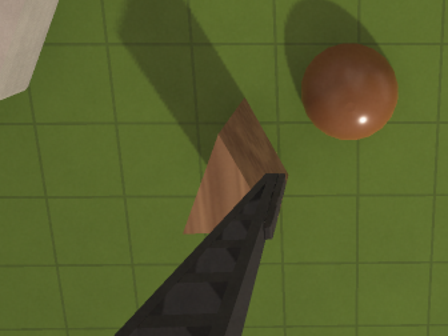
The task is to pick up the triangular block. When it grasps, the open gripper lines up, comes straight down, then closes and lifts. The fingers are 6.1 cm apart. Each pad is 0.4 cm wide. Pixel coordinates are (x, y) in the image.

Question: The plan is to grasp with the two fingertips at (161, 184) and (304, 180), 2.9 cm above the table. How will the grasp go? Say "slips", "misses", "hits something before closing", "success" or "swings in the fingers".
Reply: success
